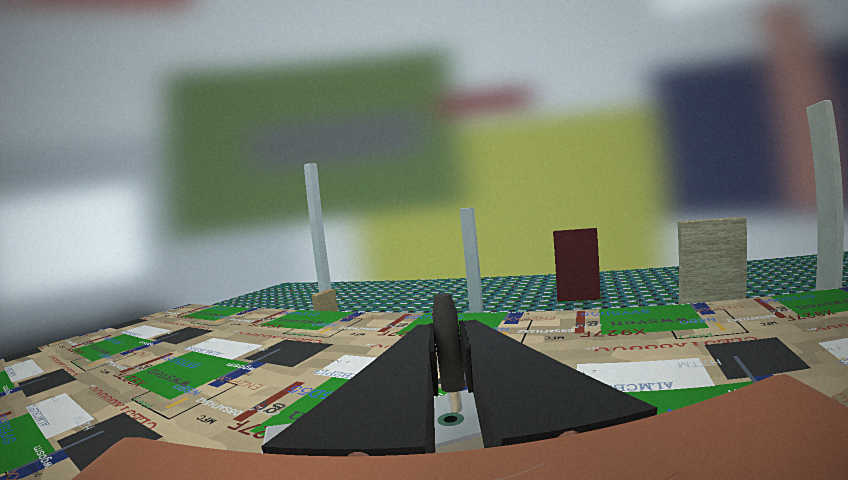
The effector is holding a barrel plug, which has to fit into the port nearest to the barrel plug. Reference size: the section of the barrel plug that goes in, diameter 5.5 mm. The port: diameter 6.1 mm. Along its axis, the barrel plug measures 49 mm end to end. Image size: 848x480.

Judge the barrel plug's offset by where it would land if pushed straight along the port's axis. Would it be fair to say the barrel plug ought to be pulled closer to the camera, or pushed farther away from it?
pushed
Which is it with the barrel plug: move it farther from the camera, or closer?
Move it farther from the camera, 7 mm.
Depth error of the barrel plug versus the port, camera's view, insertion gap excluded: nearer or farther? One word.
nearer
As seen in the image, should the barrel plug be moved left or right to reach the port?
Left
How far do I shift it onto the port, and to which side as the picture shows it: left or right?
3 mm to the left
